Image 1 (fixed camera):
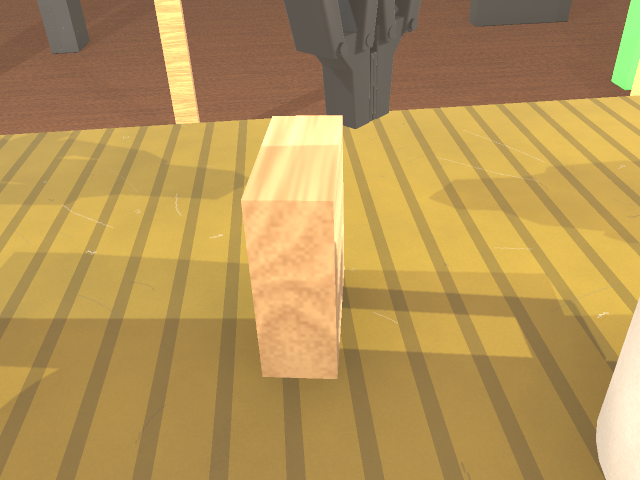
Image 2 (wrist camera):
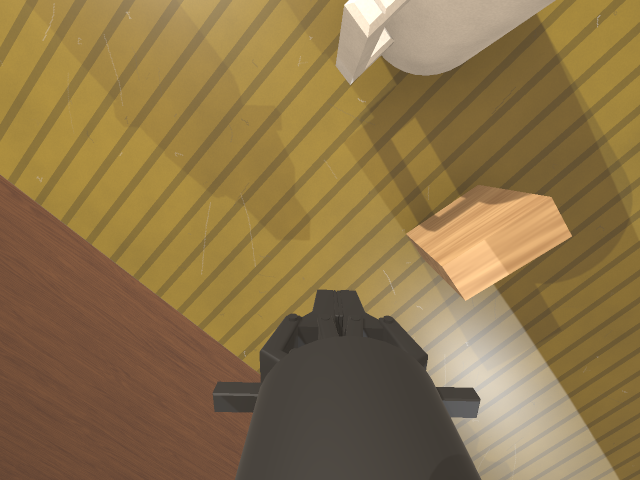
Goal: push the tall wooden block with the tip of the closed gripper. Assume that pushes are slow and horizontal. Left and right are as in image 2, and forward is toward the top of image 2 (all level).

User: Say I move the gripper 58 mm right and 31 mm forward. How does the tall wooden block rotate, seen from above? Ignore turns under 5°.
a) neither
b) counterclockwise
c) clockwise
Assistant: a

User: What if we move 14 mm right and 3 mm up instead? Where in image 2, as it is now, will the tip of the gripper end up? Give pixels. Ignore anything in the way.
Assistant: (360, 304)

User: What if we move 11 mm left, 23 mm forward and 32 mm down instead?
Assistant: (318, 248)

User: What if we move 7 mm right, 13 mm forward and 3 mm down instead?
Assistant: (347, 280)

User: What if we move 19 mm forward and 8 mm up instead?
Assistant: (337, 278)
